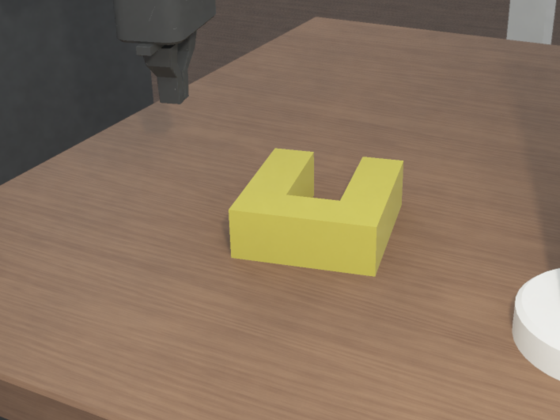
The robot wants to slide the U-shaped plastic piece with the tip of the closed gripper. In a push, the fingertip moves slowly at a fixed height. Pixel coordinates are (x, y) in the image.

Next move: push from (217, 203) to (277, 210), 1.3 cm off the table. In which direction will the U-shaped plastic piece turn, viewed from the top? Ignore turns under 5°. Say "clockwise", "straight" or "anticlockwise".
straight
